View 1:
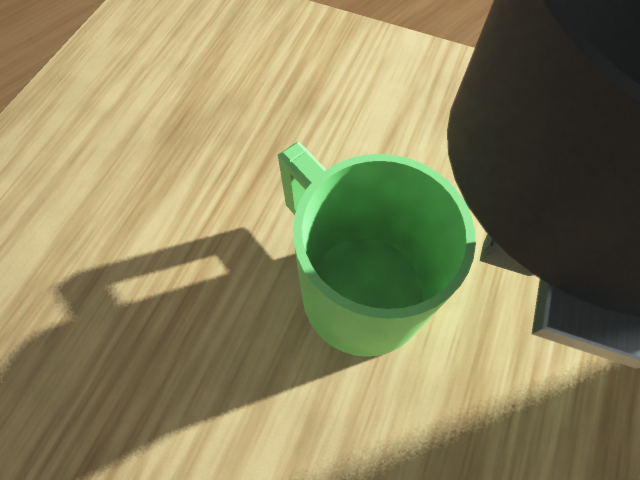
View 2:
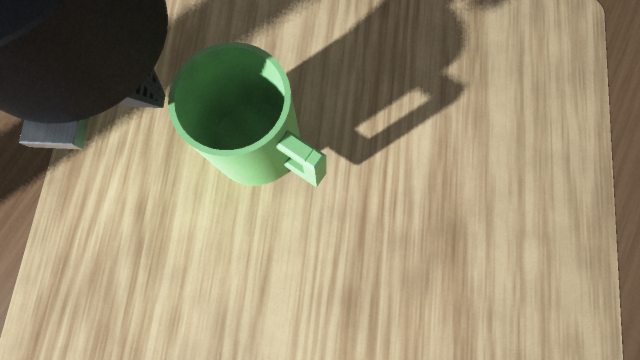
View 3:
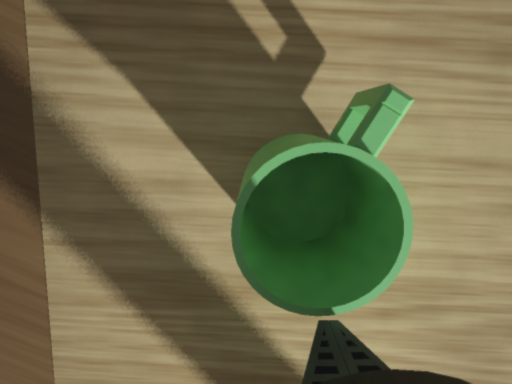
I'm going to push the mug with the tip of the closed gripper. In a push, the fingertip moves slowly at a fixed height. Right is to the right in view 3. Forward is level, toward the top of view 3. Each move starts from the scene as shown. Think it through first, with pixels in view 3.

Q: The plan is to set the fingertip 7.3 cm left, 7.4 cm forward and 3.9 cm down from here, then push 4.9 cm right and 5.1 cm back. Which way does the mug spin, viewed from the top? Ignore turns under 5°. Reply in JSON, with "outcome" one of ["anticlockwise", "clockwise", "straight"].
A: Center of mass: (312, 194)
Path: (166, 151) to (268, 252)
Looking along the push, its line passes 3.6 cm right of the center of mass.
Pushing on the right turns it counterclockwise.
Answer: {"outcome": "anticlockwise"}

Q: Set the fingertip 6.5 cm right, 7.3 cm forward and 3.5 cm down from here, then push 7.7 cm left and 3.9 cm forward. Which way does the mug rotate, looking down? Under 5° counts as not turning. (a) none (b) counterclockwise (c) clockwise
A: Center of mass: (312, 194)
Path: (459, 155) to (296, 66)
Looking along the push, its line passes 4.9 cm right of the center of mass.
Pushing on the right turns it counterclockwise.
Answer: b
